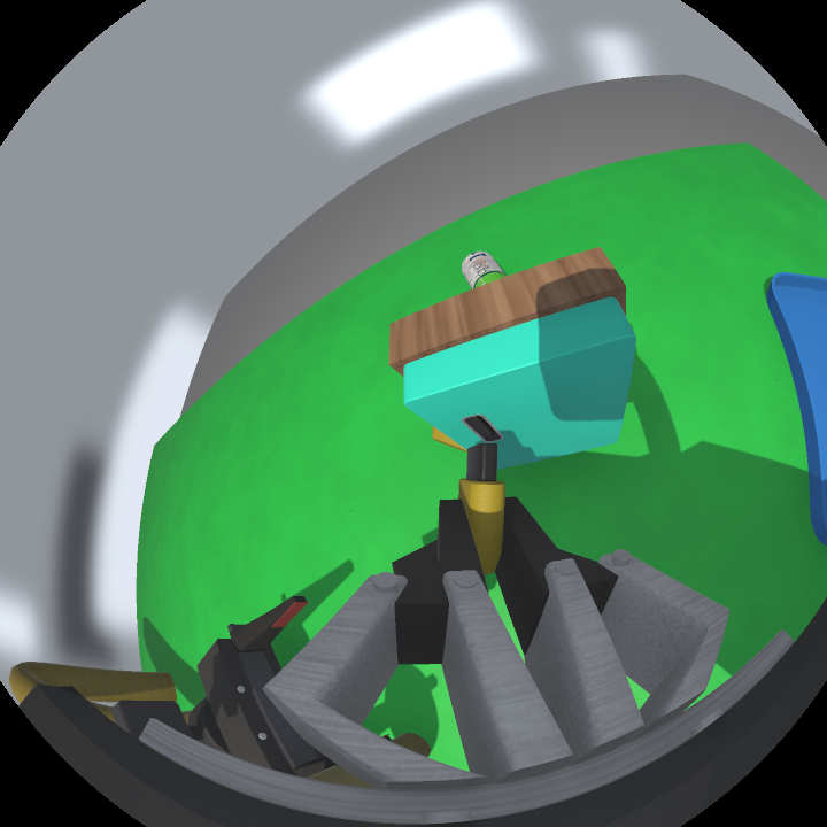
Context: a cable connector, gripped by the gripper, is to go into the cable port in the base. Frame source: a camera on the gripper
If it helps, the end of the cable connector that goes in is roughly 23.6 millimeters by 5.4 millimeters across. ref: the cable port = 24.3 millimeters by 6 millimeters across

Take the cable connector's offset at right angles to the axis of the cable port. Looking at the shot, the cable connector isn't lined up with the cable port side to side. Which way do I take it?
Right

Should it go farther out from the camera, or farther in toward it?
Farther out from the camera, 3.6 mm.

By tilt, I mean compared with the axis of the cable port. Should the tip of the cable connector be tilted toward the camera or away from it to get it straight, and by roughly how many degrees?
Away from the camera, 15°

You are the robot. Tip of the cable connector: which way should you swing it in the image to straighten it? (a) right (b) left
b
